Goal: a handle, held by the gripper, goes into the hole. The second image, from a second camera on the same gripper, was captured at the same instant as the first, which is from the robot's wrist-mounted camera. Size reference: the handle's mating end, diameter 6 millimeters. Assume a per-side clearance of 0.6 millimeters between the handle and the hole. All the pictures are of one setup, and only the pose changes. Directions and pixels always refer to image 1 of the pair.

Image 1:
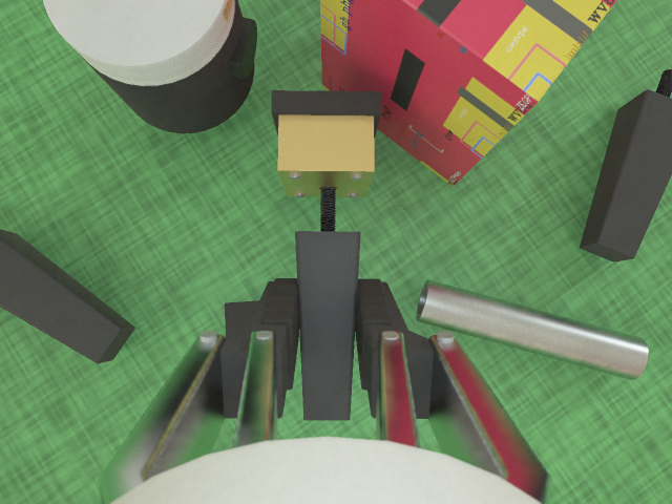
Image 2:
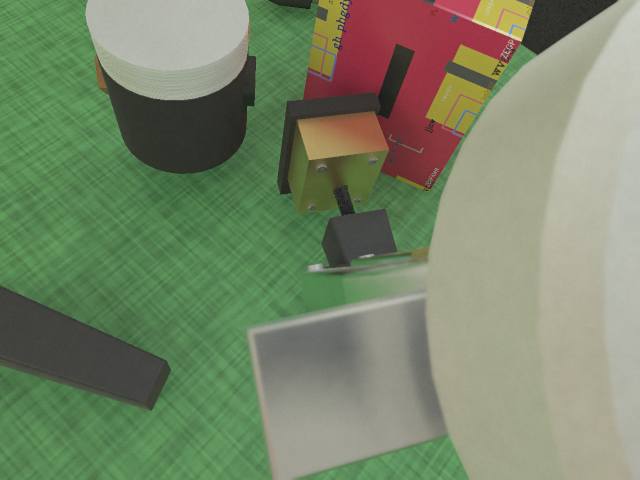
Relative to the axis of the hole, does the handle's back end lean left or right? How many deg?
0°
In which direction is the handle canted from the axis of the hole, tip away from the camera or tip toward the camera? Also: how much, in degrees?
0°
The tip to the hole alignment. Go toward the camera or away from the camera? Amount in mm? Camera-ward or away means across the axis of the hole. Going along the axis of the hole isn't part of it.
0 mm
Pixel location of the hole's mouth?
x=328, y=188
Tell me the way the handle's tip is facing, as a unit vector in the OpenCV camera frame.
[0.00, -0.99, 0.11]

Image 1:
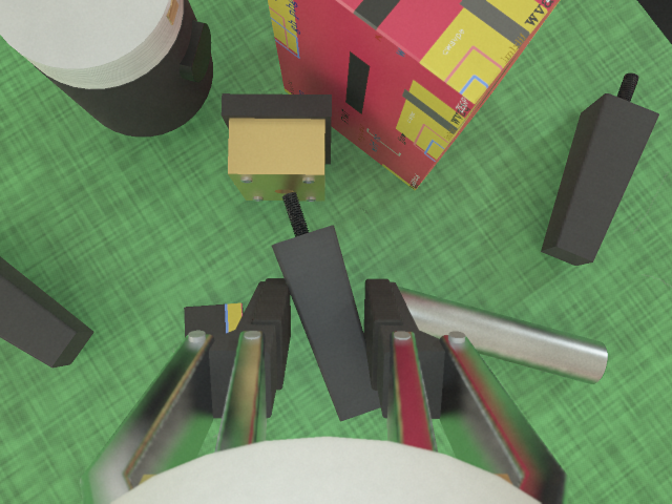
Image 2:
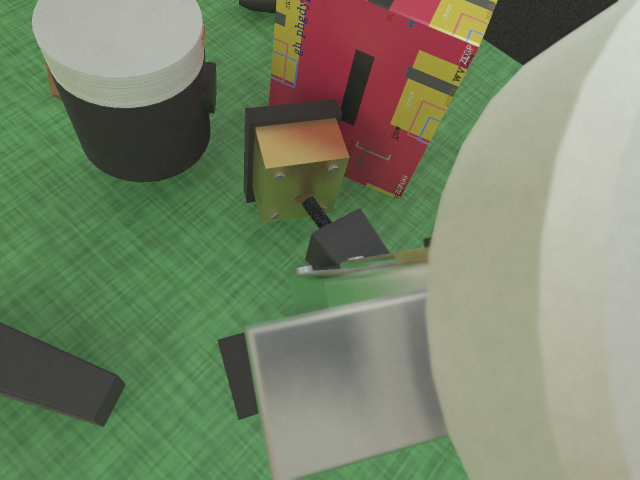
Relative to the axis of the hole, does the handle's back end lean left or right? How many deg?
right, 19°
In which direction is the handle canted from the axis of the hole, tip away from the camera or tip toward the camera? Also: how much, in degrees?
away, 2°
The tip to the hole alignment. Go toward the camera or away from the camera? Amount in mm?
toward, 1 mm
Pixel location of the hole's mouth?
x=284, y=191
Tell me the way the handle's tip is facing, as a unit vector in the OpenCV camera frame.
[-0.32, -0.94, 0.12]

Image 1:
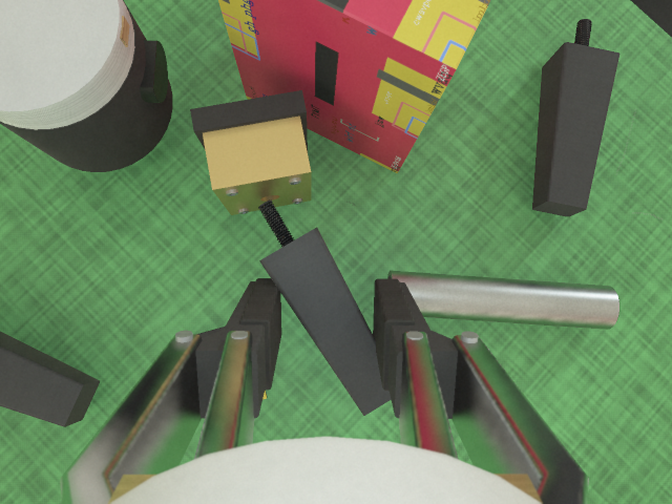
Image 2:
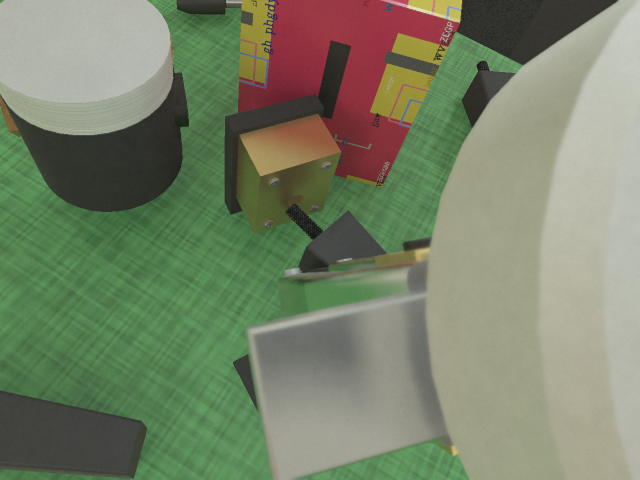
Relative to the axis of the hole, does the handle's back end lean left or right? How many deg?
right, 20°
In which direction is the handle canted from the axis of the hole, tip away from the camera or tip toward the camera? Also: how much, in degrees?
toward, 4°
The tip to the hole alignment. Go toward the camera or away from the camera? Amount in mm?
toward, 3 mm
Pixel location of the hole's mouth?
x=270, y=198
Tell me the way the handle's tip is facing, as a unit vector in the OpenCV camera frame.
[-0.51, -0.86, 0.02]

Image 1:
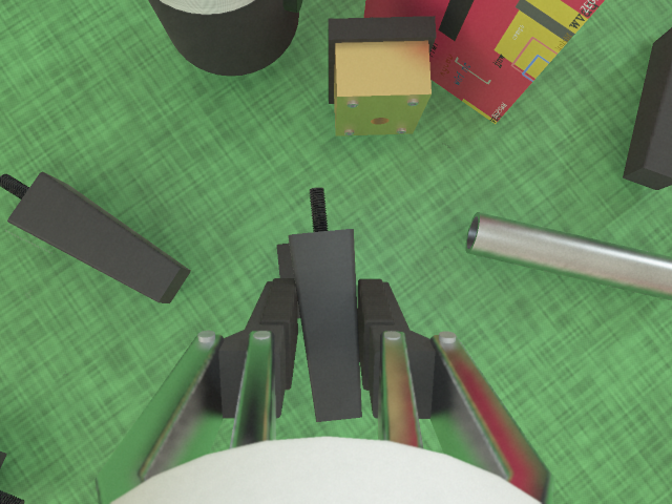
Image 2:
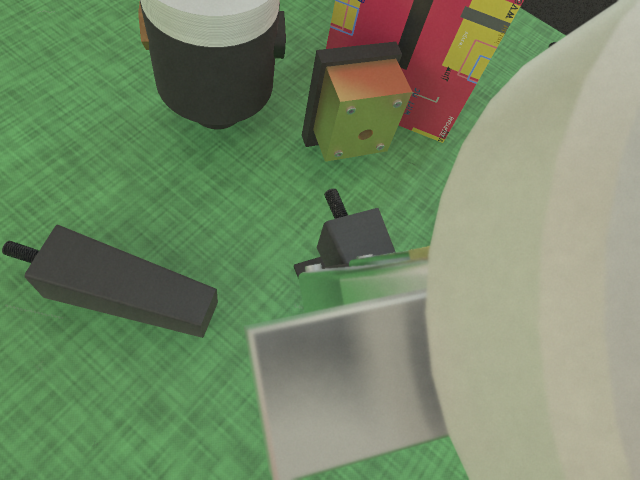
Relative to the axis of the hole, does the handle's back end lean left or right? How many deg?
right, 4°
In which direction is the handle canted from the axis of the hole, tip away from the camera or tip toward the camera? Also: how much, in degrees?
0°
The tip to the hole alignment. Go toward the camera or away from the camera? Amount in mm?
away, 1 mm
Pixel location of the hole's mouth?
x=379, y=121
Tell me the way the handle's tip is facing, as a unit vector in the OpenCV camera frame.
[-0.10, -0.99, 0.12]
